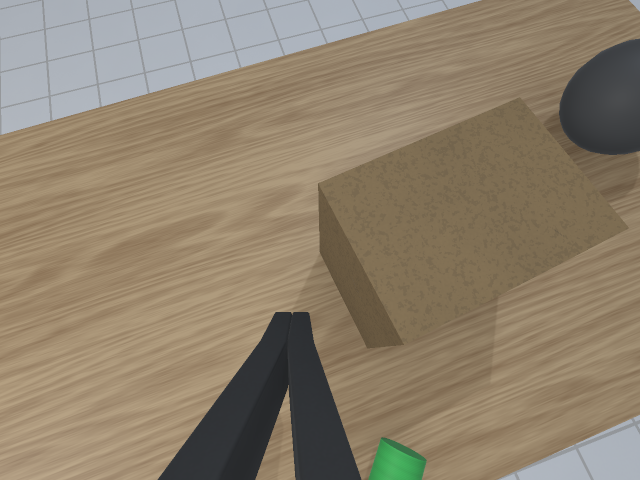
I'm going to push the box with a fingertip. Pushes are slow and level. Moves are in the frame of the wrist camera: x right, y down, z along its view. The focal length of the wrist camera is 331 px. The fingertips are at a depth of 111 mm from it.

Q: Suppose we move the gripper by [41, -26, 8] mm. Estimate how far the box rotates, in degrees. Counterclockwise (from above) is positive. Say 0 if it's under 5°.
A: 0

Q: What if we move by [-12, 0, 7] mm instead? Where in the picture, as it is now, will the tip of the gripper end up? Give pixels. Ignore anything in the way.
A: [259, 329]

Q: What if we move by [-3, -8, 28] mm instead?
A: [290, 295]

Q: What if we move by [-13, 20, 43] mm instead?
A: [272, 351]

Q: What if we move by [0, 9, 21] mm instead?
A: [297, 340]

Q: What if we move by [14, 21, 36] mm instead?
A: [331, 360]

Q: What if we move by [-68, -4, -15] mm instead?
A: [52, 335]

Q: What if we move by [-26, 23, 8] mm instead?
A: [223, 392]

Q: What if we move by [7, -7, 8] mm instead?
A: [313, 309]
